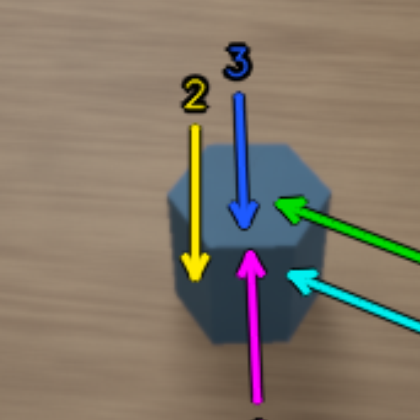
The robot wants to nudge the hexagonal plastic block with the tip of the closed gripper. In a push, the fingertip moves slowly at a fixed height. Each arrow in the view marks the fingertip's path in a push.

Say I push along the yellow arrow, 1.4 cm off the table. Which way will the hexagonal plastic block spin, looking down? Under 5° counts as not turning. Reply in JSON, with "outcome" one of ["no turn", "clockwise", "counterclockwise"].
{"outcome": "counterclockwise"}

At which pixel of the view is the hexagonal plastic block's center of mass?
(248, 245)

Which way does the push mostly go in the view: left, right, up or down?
down

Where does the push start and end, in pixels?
From (195, 127) to (195, 276)
